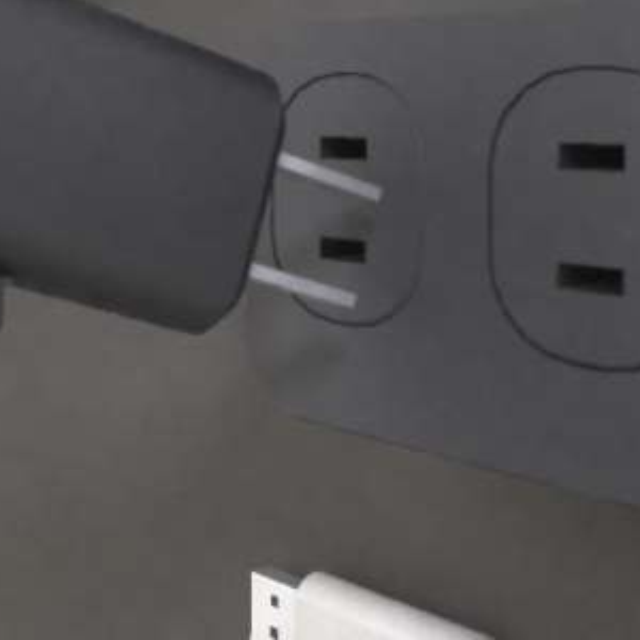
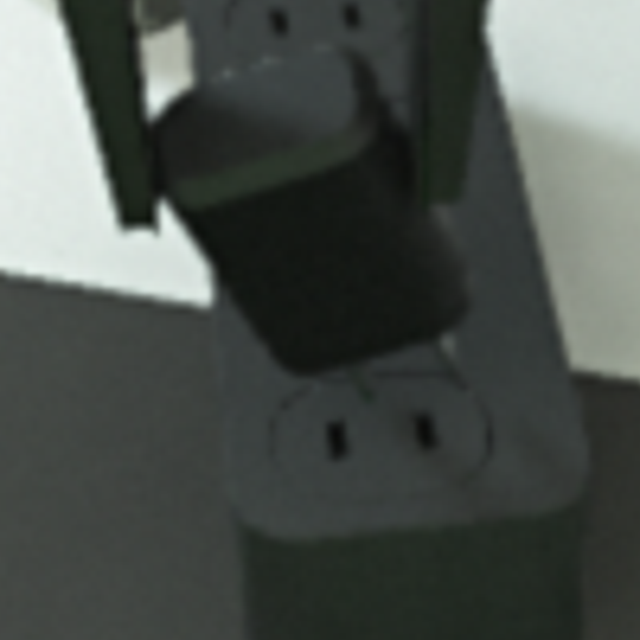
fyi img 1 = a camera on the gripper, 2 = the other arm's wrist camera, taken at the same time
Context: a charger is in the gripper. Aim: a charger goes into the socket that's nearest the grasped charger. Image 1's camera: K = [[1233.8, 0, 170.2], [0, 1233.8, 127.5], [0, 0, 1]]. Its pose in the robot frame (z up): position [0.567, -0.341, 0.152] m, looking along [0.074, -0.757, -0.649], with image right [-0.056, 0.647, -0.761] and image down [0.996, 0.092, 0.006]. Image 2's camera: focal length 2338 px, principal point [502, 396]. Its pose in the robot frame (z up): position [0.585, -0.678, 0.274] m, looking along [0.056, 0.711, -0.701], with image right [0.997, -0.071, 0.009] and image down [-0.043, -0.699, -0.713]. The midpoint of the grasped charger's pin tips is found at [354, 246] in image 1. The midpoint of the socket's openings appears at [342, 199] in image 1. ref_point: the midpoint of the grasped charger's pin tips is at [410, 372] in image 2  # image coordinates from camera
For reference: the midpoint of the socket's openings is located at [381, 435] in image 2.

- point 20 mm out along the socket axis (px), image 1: [225, 206]
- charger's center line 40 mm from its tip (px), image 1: [53, 147]
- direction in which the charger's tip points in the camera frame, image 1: [0.85, 0.30, 0.44]
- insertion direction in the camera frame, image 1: [0.76, -0.01, 0.65]
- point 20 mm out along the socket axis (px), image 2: [377, 332]
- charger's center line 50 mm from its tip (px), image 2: [293, 177]
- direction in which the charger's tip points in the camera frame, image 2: [0.26, 0.48, 0.84]
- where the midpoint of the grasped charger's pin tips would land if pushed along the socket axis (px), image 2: [410, 399]
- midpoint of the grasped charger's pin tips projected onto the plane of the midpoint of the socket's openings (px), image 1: [384, 243]
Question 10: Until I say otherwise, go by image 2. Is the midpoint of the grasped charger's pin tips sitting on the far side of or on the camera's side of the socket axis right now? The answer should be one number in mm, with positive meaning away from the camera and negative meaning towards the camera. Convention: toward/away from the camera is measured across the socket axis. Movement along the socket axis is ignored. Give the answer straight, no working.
7.1
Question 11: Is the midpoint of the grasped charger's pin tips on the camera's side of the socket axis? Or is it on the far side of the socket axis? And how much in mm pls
far side, 7.1 mm
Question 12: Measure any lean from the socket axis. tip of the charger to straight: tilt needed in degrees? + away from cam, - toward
-15°
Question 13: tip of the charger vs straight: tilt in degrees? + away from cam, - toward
+15°
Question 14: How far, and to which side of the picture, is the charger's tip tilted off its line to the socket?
16° to the right
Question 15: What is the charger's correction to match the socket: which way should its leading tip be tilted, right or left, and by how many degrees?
Left, 16 degrees
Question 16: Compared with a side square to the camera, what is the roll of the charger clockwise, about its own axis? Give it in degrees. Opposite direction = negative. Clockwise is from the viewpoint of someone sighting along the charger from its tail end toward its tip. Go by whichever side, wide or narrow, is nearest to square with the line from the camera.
17
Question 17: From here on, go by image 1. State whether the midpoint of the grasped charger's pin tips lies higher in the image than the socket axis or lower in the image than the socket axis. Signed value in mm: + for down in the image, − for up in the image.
5.9
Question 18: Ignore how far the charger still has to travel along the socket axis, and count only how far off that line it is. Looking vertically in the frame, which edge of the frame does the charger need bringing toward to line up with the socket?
The top edge
